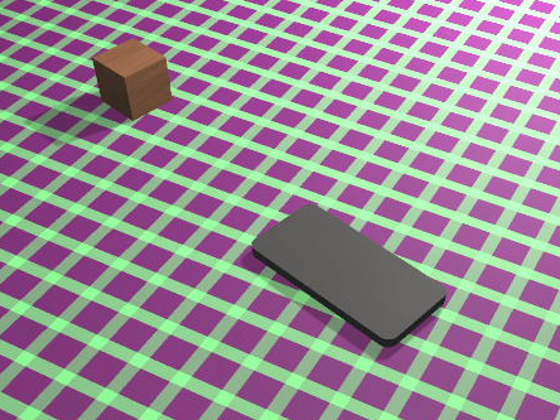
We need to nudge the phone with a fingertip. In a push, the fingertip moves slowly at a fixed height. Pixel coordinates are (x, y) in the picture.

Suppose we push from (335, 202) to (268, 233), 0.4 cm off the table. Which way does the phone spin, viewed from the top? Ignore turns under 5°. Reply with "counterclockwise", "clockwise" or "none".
counterclockwise

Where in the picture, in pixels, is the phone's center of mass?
(346, 270)

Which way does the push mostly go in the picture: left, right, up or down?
left
